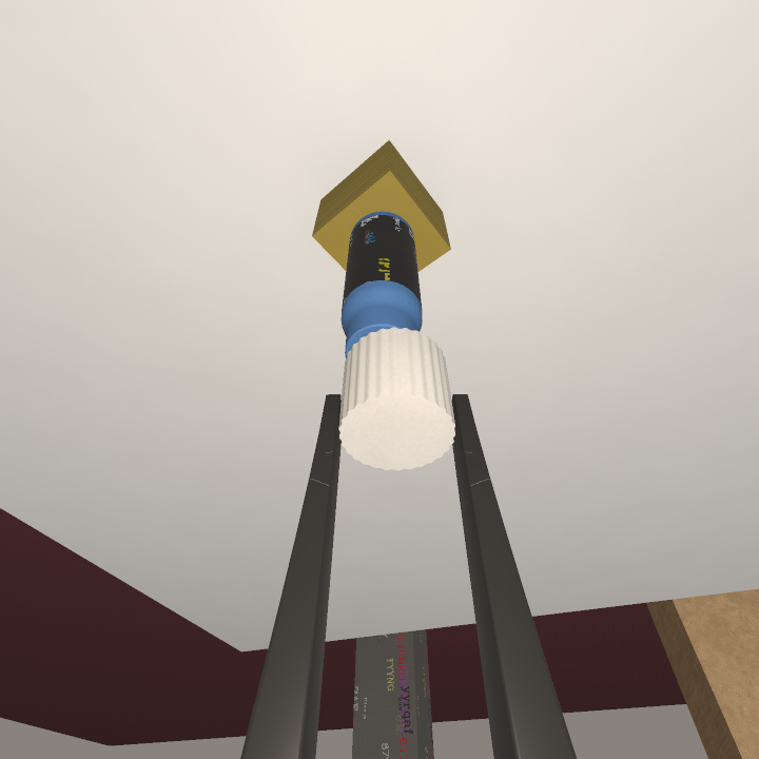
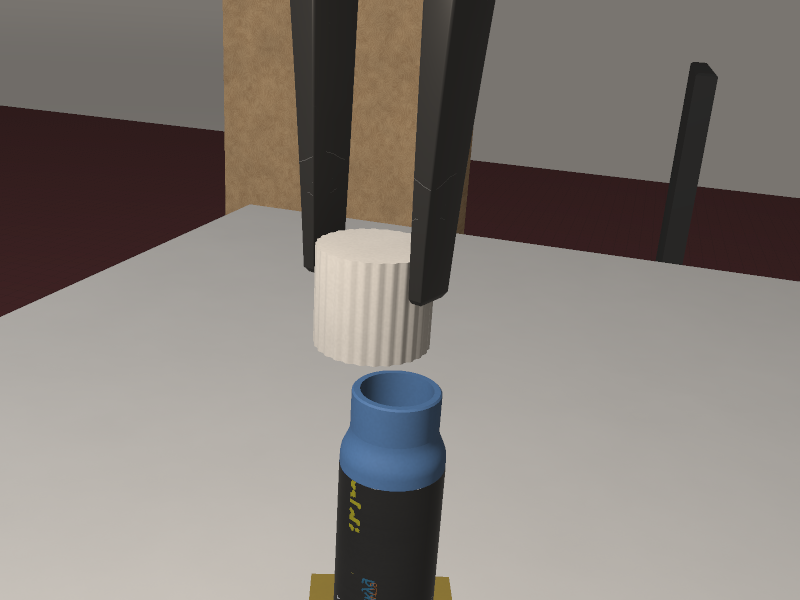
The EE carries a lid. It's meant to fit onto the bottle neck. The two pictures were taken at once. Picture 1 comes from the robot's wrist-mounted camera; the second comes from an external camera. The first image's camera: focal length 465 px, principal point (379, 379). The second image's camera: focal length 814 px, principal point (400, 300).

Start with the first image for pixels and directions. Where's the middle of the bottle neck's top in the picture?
(381, 354)
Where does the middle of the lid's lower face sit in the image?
(395, 368)
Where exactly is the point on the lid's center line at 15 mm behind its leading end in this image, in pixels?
(396, 403)
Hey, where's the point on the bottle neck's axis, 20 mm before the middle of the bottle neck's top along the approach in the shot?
(381, 396)
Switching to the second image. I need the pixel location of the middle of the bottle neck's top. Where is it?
(397, 389)
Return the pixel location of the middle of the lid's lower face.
(371, 341)
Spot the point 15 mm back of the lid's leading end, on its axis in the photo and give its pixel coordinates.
(374, 288)
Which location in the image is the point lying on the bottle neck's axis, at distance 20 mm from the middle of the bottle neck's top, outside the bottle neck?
(401, 322)
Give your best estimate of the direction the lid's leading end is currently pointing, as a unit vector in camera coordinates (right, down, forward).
[-0.06, 0.94, 0.35]
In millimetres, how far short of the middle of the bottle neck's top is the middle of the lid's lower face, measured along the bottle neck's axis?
15 mm
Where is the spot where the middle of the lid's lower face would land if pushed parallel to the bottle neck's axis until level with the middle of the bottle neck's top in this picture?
(368, 393)
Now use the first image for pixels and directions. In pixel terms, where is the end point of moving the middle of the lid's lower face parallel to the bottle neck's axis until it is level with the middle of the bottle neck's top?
(394, 337)
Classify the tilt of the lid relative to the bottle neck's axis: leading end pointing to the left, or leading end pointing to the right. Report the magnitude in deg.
0 deg
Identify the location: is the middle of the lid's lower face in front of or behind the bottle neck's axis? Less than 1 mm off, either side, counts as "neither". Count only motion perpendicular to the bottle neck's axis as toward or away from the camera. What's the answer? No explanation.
In front
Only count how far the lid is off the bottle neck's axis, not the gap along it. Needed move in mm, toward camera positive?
-7 mm
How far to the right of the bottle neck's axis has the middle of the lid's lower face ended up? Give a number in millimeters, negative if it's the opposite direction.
4
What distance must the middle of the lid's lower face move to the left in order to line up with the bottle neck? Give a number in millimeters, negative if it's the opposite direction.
4
